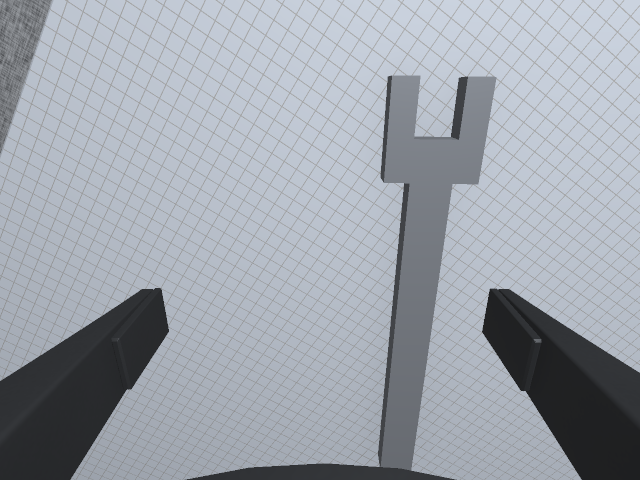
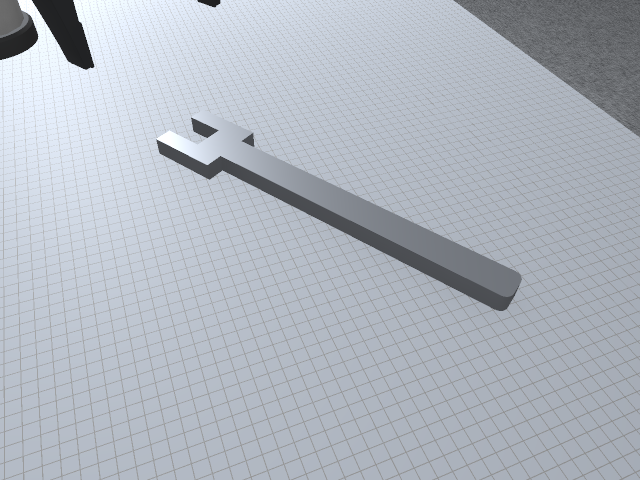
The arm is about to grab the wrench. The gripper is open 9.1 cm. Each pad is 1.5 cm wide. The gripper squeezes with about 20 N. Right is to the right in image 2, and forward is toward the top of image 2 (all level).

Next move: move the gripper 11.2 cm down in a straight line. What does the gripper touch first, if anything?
Nothing
